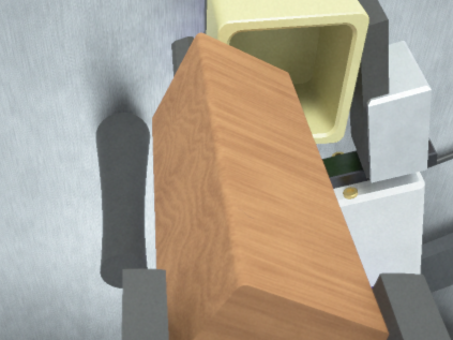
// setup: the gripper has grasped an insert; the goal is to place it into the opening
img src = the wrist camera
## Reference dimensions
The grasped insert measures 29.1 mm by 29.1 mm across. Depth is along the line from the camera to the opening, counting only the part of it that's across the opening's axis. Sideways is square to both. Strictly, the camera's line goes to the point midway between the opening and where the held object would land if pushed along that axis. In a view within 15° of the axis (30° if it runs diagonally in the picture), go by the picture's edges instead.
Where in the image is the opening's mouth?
(285, 87)
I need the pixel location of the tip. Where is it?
(218, 98)
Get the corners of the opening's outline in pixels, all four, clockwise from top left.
(230, 33), (356, 25), (333, 134), (224, 140)
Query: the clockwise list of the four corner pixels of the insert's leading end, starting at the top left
(198, 30), (291, 74), (235, 156), (150, 121)
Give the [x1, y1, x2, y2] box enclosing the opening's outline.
[224, 25, 356, 140]
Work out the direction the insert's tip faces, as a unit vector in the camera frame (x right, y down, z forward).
[0.03, -0.71, 0.70]
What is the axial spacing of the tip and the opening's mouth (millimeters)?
0.4 mm
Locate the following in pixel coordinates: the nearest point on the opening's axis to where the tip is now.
(285, 88)
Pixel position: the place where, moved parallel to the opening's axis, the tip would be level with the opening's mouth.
(218, 98)
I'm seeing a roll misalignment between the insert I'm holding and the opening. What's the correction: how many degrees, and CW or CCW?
28° CCW
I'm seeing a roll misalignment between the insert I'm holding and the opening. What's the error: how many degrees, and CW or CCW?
28° CW
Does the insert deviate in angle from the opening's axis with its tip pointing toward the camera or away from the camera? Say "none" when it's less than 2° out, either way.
none
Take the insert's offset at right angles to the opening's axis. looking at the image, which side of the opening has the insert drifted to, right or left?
left
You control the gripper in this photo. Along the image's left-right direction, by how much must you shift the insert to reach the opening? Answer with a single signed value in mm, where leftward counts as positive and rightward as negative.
-18.2 mm
